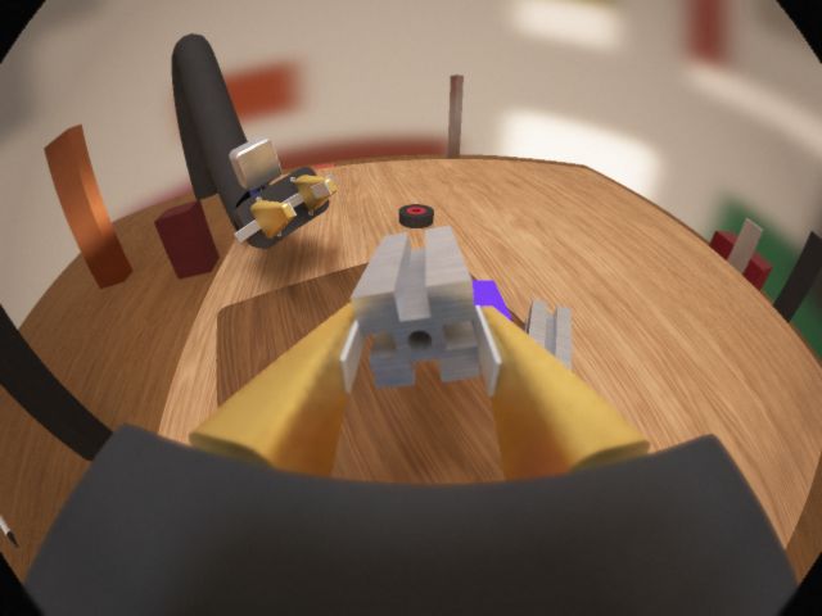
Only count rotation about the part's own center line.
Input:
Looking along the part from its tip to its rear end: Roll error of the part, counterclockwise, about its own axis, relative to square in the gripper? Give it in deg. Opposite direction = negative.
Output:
-11
